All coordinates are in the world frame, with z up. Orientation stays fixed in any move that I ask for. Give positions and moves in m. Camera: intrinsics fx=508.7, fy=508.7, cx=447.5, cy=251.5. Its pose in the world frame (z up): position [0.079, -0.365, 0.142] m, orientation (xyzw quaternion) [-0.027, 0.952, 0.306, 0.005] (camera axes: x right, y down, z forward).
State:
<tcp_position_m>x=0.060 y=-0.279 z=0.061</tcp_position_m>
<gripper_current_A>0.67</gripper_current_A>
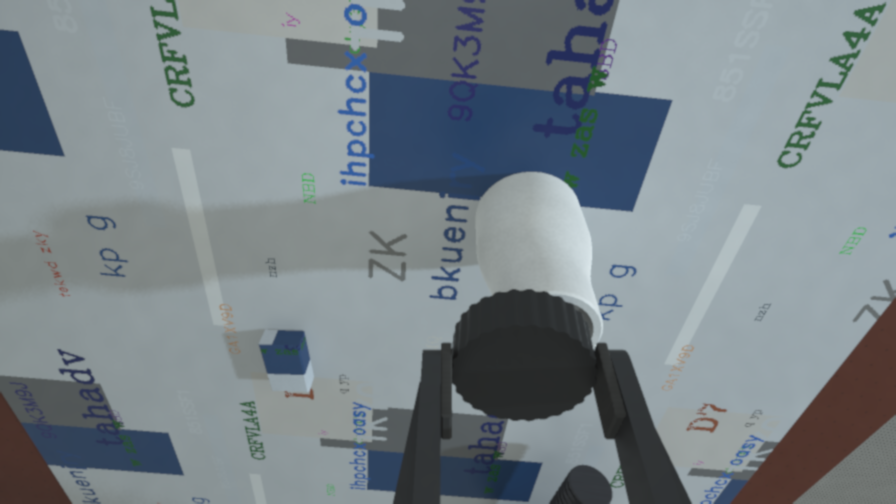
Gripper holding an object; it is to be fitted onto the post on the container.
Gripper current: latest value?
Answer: 0.67 A
